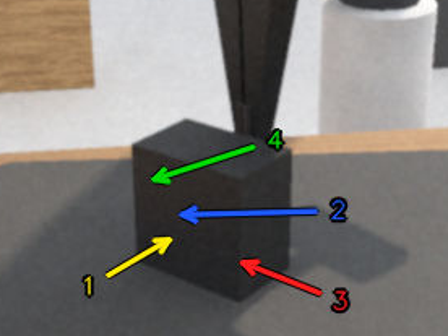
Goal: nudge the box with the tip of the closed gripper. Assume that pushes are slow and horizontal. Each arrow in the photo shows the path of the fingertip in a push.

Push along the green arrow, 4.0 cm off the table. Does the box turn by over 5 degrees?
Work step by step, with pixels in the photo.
The push goes from [252, 147] to [154, 179].
In the photo, it goes mostly left.
The center of mass is at [212, 207]. Projected to the push's height, it's at [211, 187].
The push's line passes above the center of mass.
Pushing left, above the center of mass, turns it counterclockwise.
Answer: Yes.
